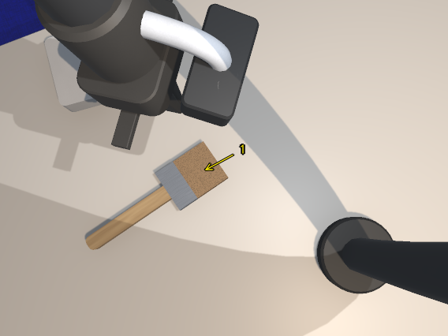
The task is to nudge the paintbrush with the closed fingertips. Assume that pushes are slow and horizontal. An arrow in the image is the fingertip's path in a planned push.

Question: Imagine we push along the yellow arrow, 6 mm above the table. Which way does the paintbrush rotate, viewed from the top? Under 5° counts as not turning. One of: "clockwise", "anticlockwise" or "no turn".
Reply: no turn
